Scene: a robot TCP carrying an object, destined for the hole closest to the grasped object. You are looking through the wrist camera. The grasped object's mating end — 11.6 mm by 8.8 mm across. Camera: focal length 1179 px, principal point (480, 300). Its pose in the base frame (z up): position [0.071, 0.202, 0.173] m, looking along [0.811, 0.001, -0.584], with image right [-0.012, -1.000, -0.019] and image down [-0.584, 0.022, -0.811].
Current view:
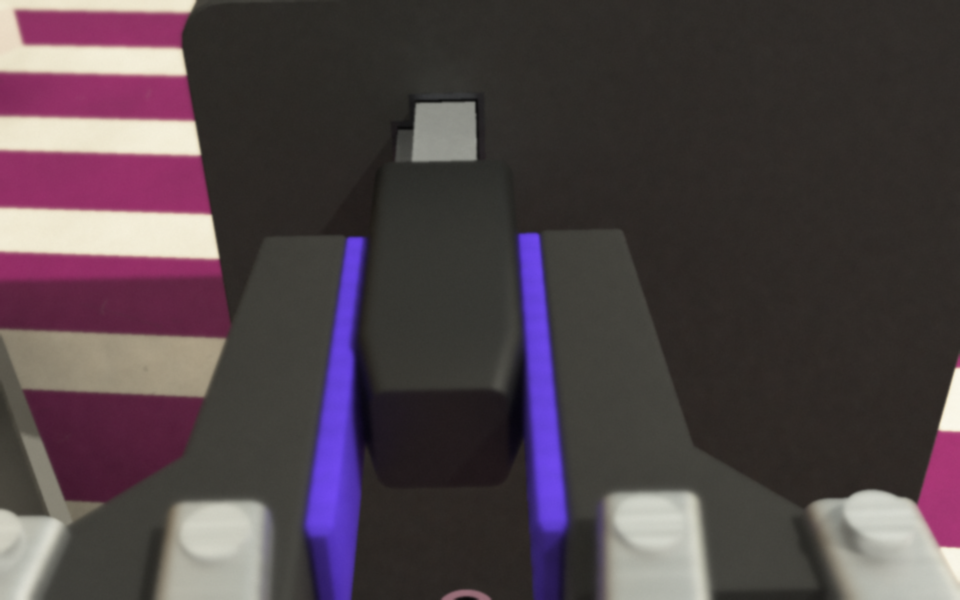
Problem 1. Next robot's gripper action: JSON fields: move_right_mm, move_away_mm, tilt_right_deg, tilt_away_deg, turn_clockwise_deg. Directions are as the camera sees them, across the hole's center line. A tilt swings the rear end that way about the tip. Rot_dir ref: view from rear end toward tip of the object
{"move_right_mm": 0.1, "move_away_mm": 0.0, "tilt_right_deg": 0, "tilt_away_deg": 0, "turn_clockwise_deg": 0}
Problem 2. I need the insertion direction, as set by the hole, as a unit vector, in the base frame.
[1.00, 0.00, 0.00]
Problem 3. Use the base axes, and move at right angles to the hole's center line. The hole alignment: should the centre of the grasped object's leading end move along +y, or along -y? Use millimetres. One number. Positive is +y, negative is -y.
-0.1
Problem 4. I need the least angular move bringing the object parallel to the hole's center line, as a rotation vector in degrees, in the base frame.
[0, 0, 0]
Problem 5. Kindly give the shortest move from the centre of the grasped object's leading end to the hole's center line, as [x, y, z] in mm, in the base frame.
[0.0, -0.1, 0.0]
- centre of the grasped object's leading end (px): (447, 147)
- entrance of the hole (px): (448, 146)
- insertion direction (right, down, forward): [-0.01, -0.58, 0.81]
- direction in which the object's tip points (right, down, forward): [-0.01, -0.59, 0.81]
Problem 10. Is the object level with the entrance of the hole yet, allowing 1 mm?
yes
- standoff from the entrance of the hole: 0.2 mm
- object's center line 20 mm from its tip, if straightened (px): (445, 242)
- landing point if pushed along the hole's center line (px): (447, 146)
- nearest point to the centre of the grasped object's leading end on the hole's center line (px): (448, 147)
